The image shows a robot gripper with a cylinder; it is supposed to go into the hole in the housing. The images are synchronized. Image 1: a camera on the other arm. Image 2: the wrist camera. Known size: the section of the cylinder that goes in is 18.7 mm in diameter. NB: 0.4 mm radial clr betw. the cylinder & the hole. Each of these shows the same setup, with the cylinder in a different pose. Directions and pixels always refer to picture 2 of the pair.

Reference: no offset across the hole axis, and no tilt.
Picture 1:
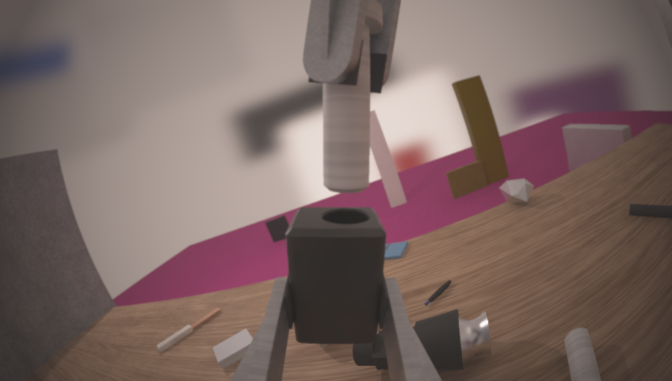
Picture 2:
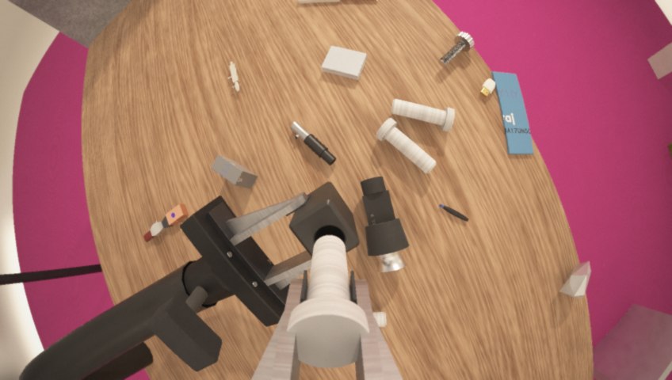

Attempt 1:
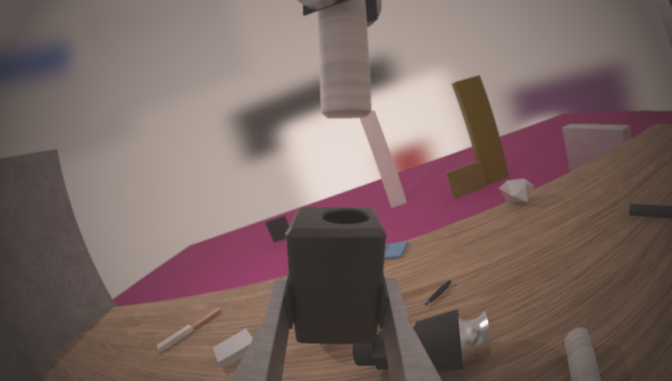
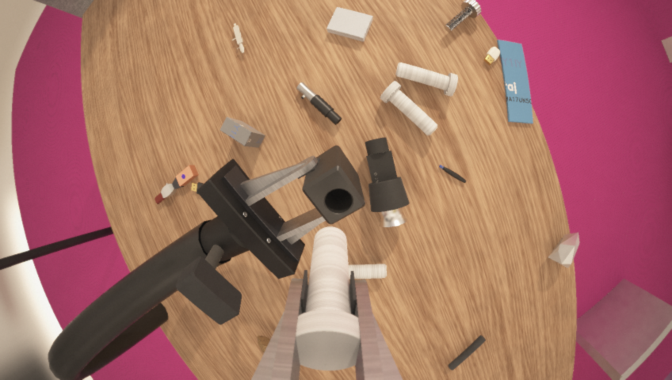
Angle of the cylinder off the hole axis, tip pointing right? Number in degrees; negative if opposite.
1
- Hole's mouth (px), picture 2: (338, 201)
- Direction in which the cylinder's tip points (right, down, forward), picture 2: [0.00, -0.39, 0.92]
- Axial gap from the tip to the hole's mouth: 39.9 mm
